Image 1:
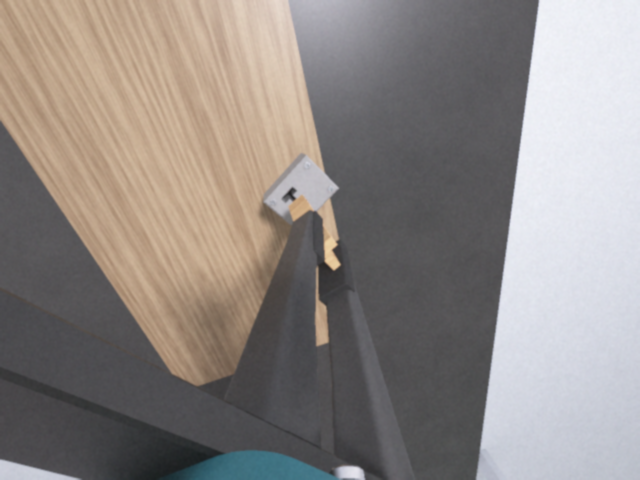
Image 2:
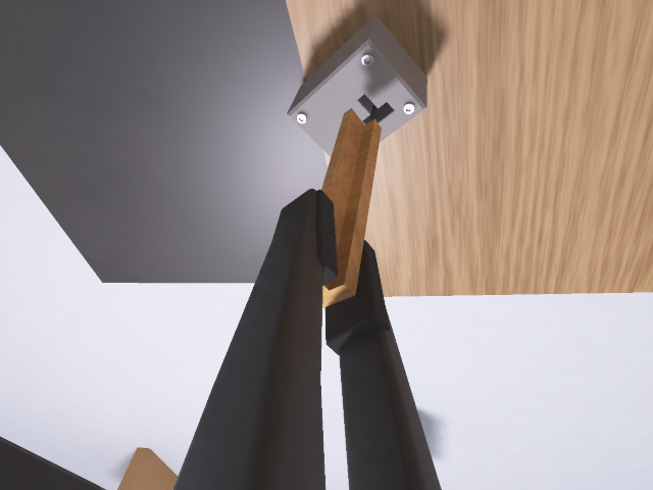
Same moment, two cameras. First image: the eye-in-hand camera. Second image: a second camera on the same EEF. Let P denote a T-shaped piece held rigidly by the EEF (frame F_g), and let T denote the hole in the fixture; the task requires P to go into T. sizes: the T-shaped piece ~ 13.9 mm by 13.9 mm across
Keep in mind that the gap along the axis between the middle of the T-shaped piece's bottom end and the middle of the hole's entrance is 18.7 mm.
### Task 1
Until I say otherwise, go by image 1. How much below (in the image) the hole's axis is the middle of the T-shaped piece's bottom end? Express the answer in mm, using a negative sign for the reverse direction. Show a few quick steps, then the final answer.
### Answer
Tip at [301, 206], hole at [293, 198]
Gap along the axis ≈ 18.7 mm
Pushed straight in, it lands at [298, 201]
Its miss has a component of 2.6 px toward the bottom of the picture
Scale that way ≈ 1.19 px/mm
Offset = 2.6 / 1.19 = 2.2 mm
=> +2.2

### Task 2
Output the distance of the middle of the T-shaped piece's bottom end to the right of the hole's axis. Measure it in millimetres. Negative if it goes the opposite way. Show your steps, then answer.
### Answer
Tip at [301, 206], hole at [293, 198]
Gap along the axis ≈ 18.7 mm
Pushed straight in, it lands at [298, 201]
Its miss has a component of 4.9 px to the right
Scale that way ≈ 1.2 px/mm
Offset = 4.9 / 1.2 = 4.1 mm
=> +4.1

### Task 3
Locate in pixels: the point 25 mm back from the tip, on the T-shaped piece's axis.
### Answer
[305, 216]

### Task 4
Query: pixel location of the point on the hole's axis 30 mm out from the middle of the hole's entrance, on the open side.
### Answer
[297, 208]

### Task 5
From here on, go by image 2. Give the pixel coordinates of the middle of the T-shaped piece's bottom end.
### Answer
[357, 123]

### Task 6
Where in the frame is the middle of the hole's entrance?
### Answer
[371, 108]

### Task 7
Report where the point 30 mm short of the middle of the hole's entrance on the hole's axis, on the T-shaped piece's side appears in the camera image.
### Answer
[364, 143]

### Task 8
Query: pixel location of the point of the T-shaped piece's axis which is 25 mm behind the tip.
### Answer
[350, 156]

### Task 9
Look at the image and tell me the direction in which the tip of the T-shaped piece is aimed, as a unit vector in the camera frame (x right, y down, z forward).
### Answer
[0.16, -0.67, 0.72]

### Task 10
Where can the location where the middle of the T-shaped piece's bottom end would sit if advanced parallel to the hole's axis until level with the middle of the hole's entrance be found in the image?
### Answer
[362, 103]

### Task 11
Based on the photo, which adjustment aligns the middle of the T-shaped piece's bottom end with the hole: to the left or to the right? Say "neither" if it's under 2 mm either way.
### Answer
right

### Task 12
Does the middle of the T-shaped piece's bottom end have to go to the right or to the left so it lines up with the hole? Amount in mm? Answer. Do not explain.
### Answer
4.3 mm right
